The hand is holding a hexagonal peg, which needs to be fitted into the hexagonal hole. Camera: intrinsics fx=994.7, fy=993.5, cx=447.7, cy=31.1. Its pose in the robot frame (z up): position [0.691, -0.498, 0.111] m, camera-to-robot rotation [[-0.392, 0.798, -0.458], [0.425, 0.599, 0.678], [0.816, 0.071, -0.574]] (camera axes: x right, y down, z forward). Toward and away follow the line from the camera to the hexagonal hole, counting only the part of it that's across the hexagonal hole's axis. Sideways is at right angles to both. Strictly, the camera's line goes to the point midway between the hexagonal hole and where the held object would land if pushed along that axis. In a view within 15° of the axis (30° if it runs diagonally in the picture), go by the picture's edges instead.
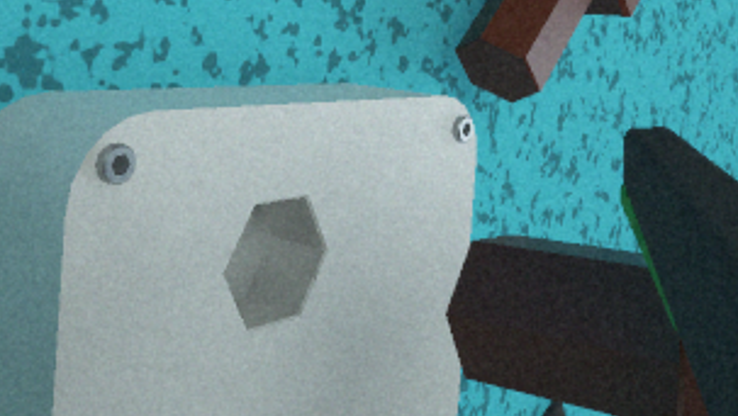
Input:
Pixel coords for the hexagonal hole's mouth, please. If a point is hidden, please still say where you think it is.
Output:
[278, 262]
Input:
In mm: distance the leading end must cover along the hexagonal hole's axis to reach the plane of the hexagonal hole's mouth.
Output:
29 mm
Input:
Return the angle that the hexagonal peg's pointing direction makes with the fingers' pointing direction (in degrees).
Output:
55.3
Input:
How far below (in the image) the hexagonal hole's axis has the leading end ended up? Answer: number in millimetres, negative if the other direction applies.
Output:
-2
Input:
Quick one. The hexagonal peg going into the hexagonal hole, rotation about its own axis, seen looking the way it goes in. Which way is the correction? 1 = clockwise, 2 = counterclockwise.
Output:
2
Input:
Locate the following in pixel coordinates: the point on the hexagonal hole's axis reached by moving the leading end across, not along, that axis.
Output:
[462, 314]
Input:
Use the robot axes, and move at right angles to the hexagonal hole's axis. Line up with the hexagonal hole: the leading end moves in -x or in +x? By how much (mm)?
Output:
3 mm +x
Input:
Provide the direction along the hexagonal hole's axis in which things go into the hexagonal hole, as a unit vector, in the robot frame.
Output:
[0.00, 0.00, -1.00]
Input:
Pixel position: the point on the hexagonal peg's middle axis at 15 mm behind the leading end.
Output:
[602, 325]
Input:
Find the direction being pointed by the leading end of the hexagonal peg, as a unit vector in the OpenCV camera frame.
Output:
[-0.82, -0.01, 0.58]
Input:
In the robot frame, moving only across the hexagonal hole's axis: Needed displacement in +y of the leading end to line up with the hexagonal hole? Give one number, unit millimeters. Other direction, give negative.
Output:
-4
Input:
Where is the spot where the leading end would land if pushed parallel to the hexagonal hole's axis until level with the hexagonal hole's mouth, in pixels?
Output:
[306, 254]
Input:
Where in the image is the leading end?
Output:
[487, 303]
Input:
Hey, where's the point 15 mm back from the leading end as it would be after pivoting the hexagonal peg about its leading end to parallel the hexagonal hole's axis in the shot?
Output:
[601, 334]
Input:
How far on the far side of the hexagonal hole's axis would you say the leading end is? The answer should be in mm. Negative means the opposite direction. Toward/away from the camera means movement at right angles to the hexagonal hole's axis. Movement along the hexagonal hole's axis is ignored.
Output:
+5
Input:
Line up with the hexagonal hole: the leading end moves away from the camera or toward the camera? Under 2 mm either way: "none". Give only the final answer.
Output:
Toward
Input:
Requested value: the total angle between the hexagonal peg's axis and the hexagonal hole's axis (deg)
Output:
3.7
